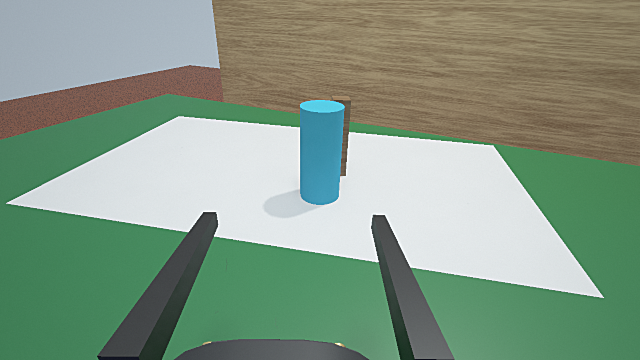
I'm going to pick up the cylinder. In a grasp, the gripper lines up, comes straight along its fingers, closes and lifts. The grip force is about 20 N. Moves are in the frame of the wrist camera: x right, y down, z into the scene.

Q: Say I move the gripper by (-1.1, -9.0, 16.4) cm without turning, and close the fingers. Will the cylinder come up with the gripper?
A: No

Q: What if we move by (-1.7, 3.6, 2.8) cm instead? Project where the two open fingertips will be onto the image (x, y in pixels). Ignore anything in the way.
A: (205, 270) and (338, 272)

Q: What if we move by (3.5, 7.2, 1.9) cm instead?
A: (286, 334) and (424, 336)

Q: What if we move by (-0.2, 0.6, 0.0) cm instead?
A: (212, 229) and (367, 231)

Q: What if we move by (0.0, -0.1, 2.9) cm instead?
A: (232, 210) and (364, 212)

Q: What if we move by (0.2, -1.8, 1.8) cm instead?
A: (230, 183) and (370, 186)

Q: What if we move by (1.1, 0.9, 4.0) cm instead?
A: (254, 224) and (379, 226)
